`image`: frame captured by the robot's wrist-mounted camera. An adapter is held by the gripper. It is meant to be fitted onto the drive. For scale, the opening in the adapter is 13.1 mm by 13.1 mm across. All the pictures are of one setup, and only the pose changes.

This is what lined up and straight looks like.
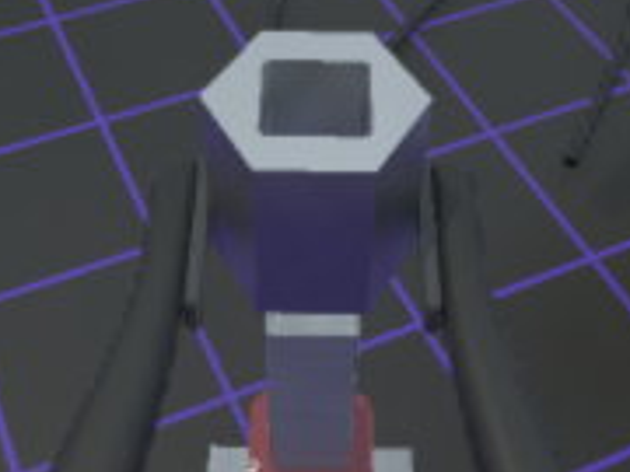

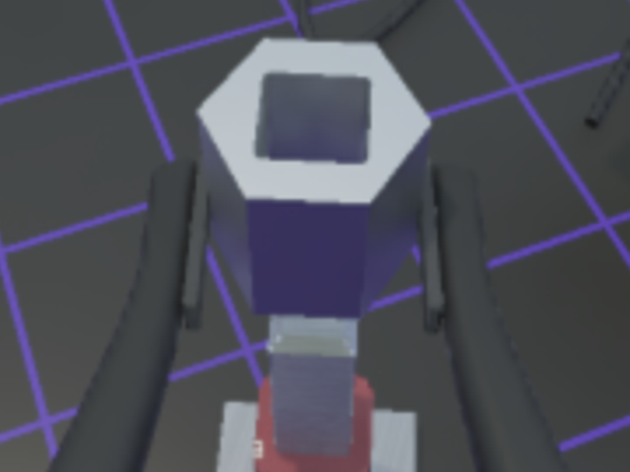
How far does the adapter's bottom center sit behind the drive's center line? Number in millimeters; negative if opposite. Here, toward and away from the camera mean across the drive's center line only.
0.0

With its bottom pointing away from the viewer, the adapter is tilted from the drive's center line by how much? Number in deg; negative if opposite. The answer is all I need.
0
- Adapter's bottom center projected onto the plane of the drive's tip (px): (313, 308)
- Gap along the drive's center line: 18.2 mm

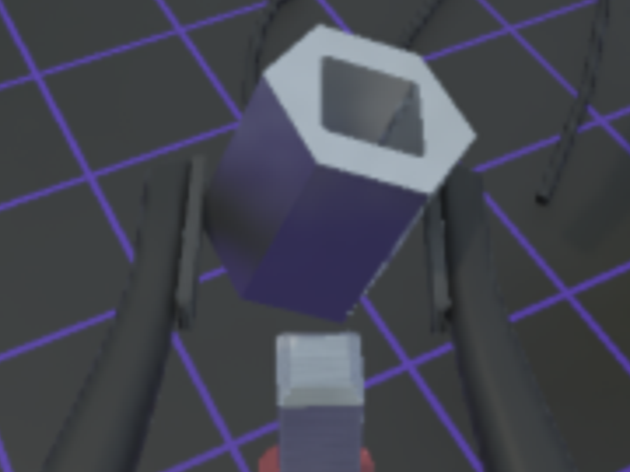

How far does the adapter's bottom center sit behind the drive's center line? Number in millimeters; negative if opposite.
-0.2

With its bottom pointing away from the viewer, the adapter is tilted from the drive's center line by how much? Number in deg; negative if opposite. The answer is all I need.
0
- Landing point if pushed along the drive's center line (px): (293, 362)
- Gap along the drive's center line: 27.9 mm

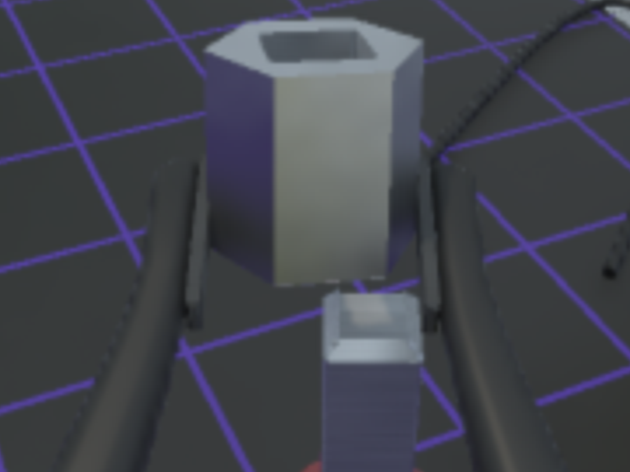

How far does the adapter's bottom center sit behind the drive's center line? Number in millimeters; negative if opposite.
+2.8

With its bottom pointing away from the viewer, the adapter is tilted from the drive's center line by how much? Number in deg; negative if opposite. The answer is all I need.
-14
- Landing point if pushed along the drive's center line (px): (312, 299)
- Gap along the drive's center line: 9.9 mm

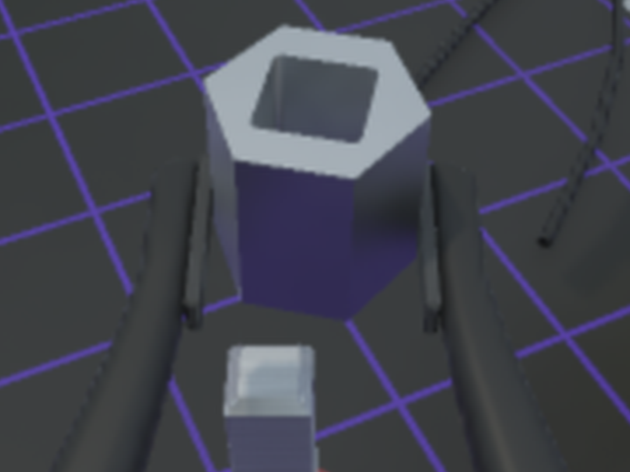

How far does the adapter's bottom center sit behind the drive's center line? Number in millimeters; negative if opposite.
-0.9

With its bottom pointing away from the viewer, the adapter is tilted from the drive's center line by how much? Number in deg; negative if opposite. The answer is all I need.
+4
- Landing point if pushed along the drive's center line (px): (317, 374)
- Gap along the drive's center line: 27.9 mm

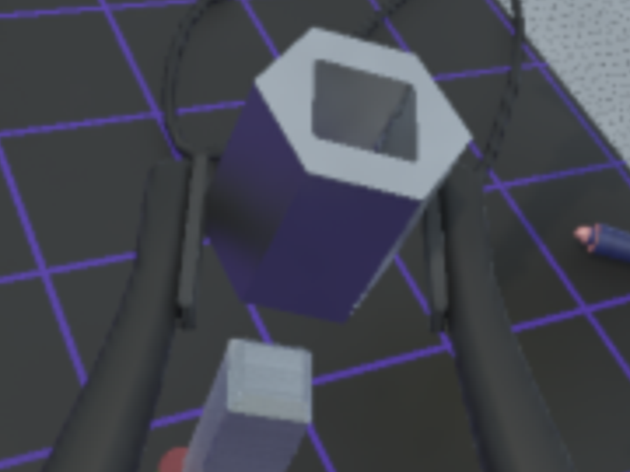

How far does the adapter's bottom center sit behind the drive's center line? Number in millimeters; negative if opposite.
+0.4

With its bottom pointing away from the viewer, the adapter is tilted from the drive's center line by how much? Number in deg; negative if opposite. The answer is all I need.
+2
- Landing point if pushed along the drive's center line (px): (246, 357)
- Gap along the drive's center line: 27.5 mm

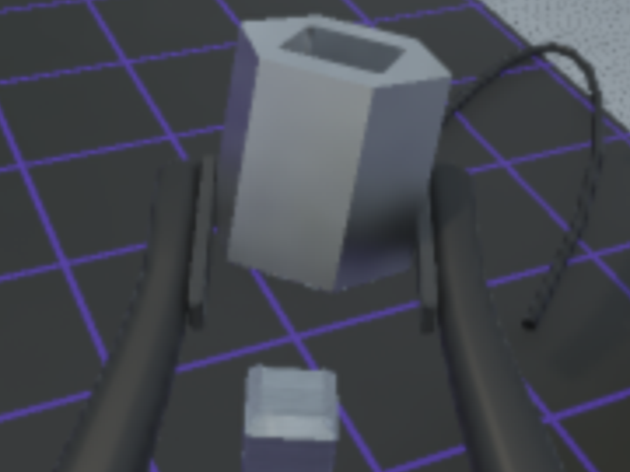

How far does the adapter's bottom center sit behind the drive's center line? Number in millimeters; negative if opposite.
+2.4

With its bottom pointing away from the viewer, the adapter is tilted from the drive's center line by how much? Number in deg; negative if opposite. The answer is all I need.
-14
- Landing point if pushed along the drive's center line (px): (293, 379)
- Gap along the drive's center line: 25.2 mm

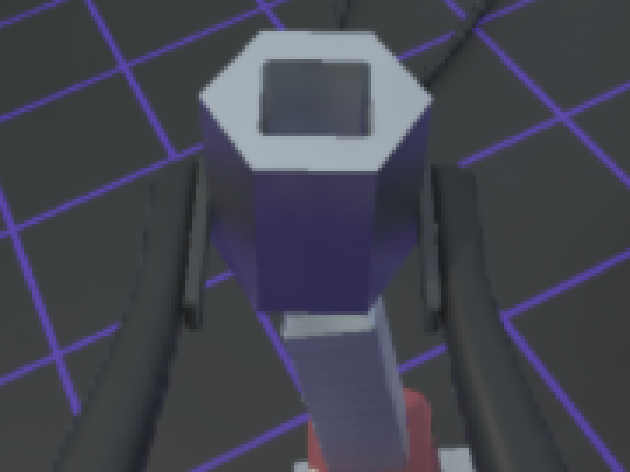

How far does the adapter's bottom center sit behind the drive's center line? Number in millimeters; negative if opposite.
+0.1

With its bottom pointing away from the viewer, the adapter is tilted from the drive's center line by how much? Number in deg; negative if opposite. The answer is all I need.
+4
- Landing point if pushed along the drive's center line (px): (326, 287)
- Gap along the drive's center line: 9.4 mm
